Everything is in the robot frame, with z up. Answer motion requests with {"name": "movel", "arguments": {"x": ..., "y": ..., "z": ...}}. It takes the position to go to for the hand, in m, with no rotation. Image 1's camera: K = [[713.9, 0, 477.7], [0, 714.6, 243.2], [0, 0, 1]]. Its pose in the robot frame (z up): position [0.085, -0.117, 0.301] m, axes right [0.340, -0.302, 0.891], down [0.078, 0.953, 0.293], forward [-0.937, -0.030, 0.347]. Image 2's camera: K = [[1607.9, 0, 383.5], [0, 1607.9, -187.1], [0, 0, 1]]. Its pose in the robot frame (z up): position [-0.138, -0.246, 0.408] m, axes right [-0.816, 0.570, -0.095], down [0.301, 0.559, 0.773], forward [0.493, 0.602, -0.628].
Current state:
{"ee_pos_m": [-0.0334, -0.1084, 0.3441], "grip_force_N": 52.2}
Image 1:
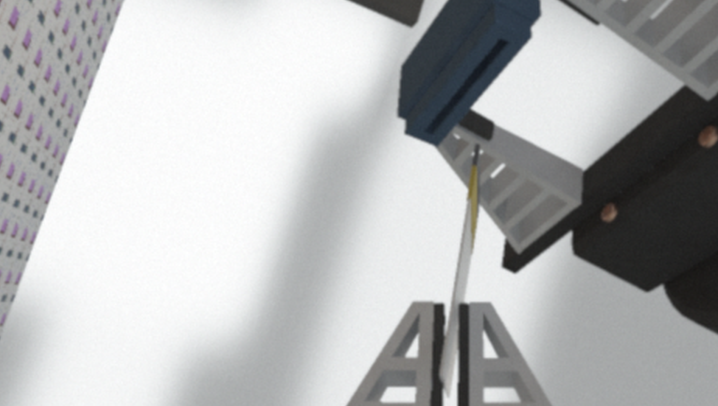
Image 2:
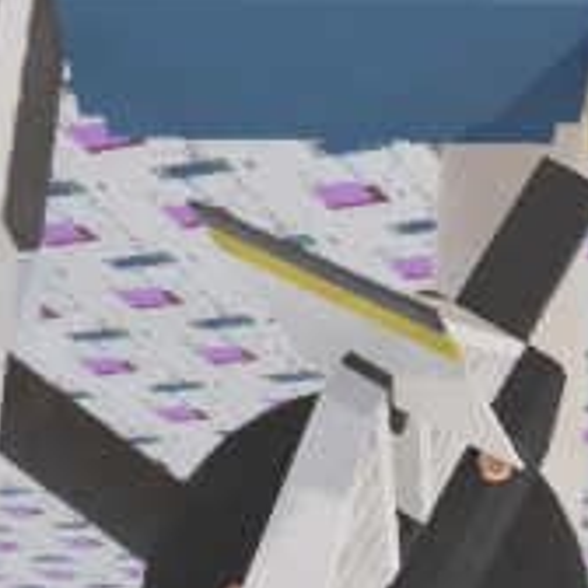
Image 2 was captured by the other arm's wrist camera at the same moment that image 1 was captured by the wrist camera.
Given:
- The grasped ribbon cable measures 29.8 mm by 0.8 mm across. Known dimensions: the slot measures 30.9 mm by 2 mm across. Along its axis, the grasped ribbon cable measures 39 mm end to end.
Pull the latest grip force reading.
52.2 N
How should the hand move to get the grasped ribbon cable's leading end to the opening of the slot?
{"name": "movel", "arguments": {"x": -0.0499, "y": -0.1269, "z": 0.3407}}
